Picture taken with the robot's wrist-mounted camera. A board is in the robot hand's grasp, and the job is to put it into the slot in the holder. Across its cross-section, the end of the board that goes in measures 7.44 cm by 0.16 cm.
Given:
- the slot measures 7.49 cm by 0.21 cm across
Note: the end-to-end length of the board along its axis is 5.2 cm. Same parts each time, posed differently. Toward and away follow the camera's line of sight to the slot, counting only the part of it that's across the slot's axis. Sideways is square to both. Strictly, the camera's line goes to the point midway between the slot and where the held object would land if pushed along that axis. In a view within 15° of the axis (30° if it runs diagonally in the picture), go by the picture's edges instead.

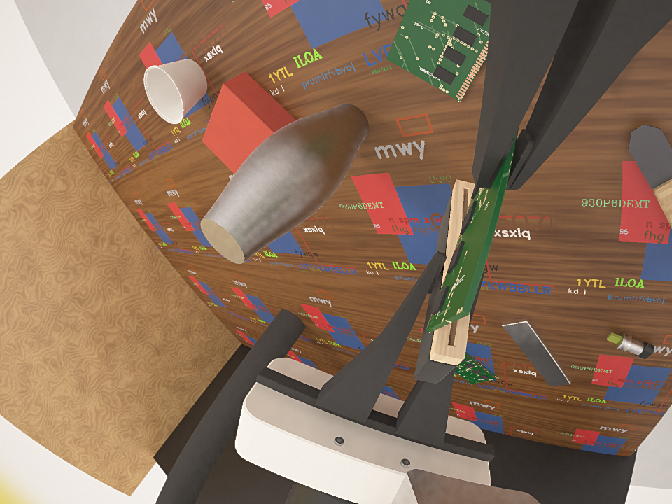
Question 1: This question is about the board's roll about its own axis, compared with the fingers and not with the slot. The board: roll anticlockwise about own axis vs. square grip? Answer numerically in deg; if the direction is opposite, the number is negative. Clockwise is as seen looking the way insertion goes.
-22.9
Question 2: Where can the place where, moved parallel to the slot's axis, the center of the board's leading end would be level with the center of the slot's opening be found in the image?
(453, 252)
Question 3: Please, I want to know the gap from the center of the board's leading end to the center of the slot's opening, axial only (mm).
12

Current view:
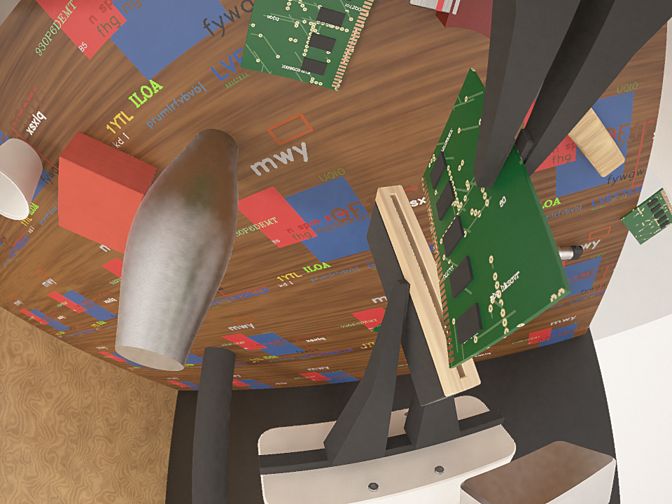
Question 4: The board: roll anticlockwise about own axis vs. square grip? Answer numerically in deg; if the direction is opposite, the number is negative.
0.1
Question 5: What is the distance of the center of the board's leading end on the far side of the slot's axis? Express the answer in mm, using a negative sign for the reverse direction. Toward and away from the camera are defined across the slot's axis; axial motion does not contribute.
3
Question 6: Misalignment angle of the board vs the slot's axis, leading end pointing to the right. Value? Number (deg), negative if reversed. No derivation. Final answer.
-2.5
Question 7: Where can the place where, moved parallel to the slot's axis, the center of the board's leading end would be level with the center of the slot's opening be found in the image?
(431, 270)
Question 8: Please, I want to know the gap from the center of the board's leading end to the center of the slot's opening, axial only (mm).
7

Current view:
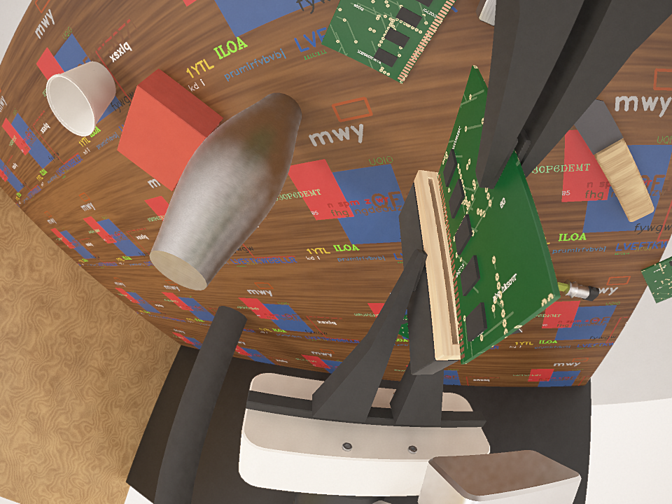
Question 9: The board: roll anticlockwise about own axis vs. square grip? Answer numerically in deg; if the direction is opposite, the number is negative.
-1.6
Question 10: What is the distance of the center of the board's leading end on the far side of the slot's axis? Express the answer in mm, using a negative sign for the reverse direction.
-10
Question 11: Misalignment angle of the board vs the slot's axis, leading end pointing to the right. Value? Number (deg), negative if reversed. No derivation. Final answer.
4.6
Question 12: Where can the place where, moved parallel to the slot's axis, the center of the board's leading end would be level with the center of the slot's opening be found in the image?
(439, 273)
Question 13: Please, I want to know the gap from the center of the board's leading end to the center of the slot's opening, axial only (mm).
12

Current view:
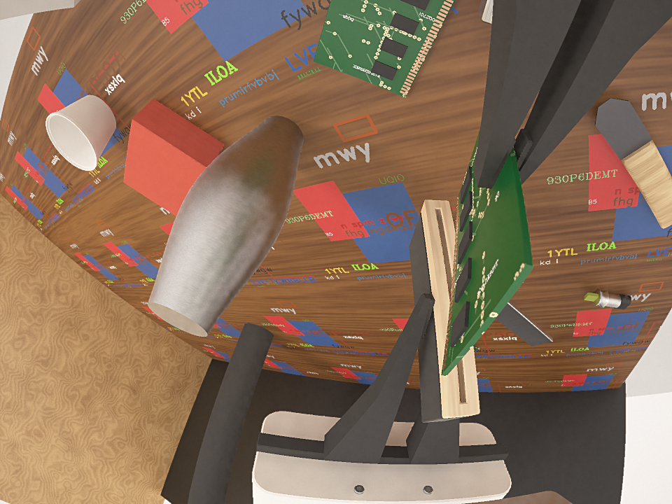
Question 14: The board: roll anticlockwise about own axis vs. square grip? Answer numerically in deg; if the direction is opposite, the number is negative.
-14.8
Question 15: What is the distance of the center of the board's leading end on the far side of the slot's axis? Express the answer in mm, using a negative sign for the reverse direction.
4
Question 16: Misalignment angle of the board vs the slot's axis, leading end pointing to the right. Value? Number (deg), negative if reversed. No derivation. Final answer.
5.0
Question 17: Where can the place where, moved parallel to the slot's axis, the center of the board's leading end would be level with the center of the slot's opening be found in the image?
(448, 281)
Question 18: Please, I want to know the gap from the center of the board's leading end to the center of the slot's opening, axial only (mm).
7

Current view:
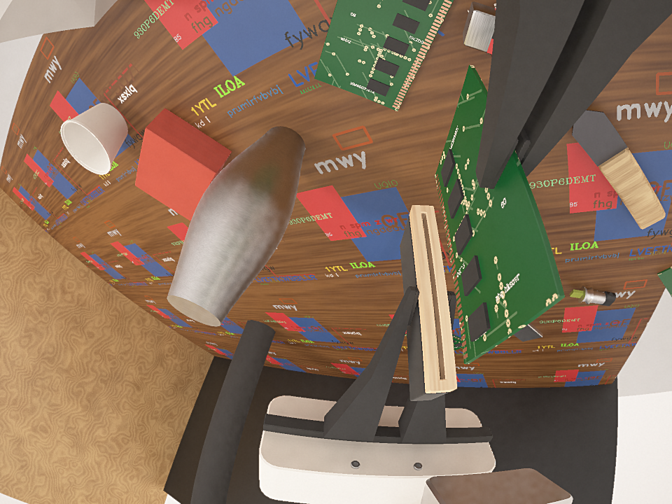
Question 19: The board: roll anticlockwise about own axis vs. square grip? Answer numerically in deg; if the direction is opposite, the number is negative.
0.0
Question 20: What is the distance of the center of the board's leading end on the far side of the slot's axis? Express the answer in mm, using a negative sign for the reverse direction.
0
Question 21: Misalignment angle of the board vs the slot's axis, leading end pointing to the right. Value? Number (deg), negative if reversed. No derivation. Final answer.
0.0
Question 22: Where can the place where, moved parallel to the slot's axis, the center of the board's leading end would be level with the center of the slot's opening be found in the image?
(434, 287)
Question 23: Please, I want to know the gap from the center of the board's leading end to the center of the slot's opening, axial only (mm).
25

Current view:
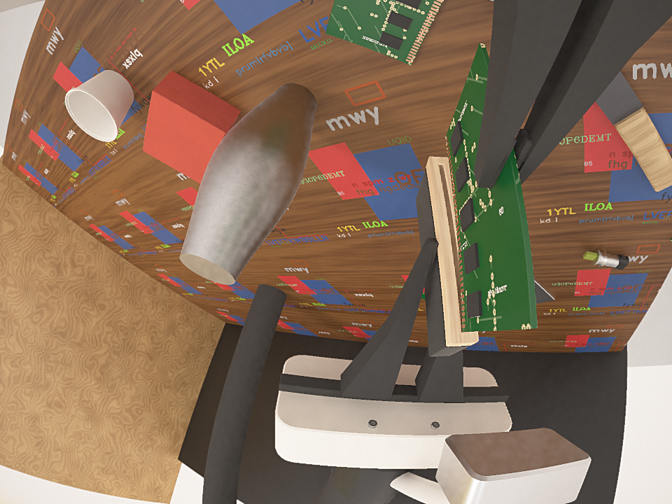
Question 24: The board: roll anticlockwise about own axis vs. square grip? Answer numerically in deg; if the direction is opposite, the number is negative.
0.7
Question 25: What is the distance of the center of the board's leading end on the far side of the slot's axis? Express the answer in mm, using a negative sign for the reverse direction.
-3
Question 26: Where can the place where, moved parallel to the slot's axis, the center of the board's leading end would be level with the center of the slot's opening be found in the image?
(448, 243)
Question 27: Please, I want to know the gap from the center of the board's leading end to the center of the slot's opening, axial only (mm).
14

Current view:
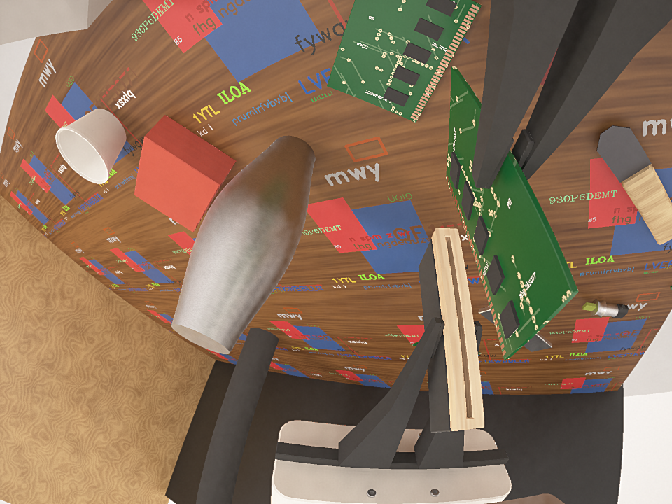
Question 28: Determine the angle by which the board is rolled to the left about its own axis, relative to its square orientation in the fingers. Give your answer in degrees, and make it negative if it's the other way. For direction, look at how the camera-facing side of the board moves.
-6.5
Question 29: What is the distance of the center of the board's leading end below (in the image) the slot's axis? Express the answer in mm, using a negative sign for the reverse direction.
-15
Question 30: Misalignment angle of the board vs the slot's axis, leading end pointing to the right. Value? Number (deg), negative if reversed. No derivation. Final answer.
11.4
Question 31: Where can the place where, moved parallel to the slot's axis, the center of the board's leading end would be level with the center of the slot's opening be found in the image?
(457, 283)
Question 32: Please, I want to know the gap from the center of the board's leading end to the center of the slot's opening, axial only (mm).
21

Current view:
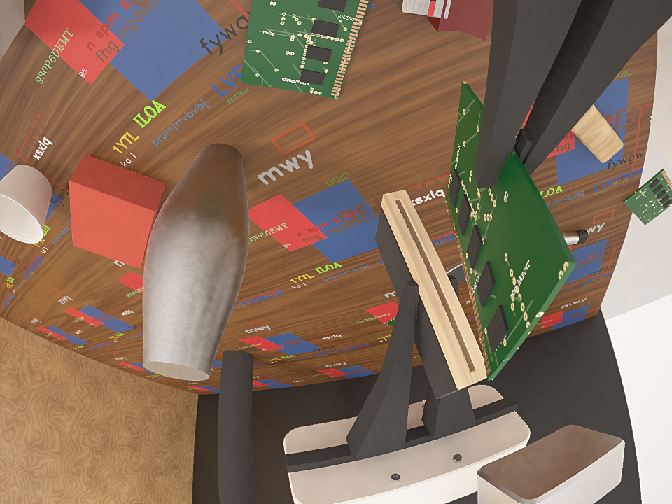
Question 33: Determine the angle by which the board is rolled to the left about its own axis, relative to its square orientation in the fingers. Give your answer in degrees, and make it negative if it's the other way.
0.7
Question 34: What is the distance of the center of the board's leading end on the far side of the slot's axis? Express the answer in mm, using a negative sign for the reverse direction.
0
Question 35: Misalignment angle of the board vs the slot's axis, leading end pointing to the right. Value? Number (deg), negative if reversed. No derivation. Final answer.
10.9
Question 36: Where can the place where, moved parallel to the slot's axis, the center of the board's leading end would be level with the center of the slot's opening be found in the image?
(455, 291)
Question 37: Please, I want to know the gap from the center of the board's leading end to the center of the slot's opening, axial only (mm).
13
